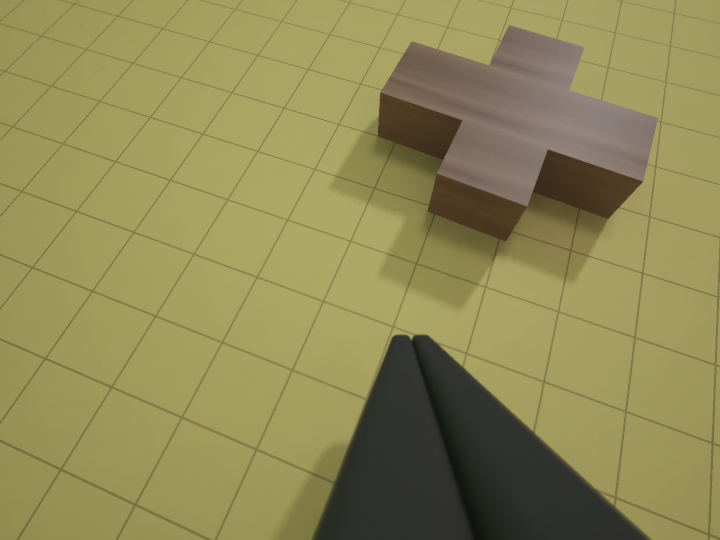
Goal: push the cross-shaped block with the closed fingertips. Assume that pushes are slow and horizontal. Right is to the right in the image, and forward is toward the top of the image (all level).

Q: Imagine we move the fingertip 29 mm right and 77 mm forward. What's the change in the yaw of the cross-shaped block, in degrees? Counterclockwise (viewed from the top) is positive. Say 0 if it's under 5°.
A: -11
